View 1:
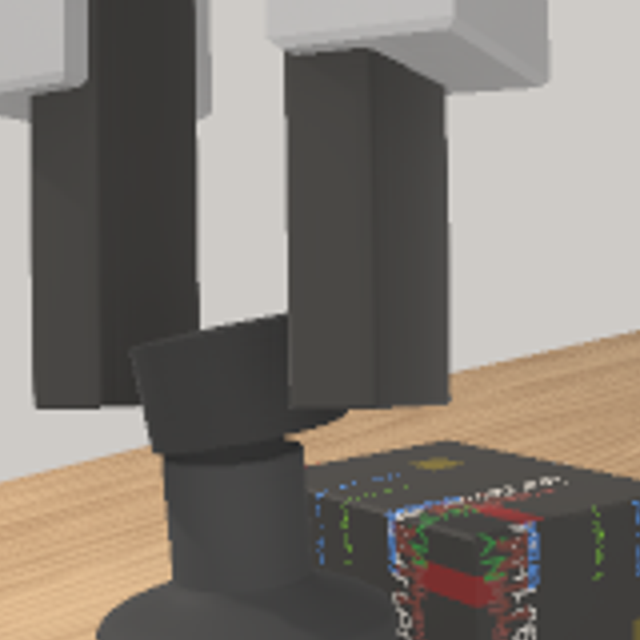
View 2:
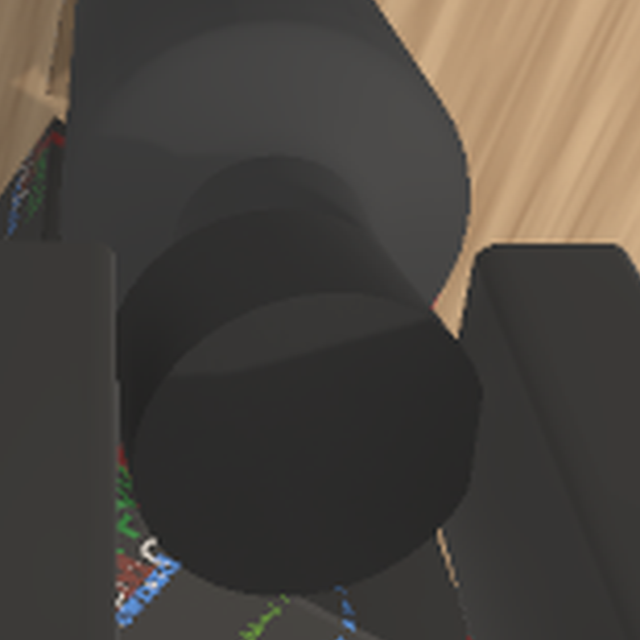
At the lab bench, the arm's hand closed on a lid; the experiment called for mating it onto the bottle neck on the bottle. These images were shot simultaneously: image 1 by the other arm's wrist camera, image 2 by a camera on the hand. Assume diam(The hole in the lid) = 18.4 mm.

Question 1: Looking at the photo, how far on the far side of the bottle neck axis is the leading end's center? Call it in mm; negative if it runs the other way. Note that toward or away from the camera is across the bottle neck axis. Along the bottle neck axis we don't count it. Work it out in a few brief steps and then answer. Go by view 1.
View 1: leading end at (250, 432), bottle neck at (232, 449)
View 2: leading end at (262, 352), bottle neck at (295, 338)
Let g be the gap along the axis, d the offset away from view 1's camera, and s the offset to the right in view 1
s ≈ 2.3 mm
In view 1 it looks 1.8 mm out along the axis: 0.98 g + 0.18 d = 1.8
In view 2 it looks 0.5 mm out along the axis: 0.52 g + 0.83 d + 0.2 s = 0.5
Solving: g = 2.1 mm, d = -1.2 mm
Final answer: -1.2
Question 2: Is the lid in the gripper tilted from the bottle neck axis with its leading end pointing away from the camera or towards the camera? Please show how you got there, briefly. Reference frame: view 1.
If it were straight, the lid would be seen about 80° from end-on
It's seen about 84° from end-on
Its tail end leans 84 - 80 = 4° away from the camera, so its leading end points towards the camera
Final answer: towards
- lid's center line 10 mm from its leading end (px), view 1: (232, 348)
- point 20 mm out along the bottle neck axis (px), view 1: (217, 278)
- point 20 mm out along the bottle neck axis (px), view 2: (339, 509)
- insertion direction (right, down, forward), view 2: [0.01, -0.43, 0.91]
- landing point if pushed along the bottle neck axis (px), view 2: (259, 338)
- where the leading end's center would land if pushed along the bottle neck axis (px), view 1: (251, 450)
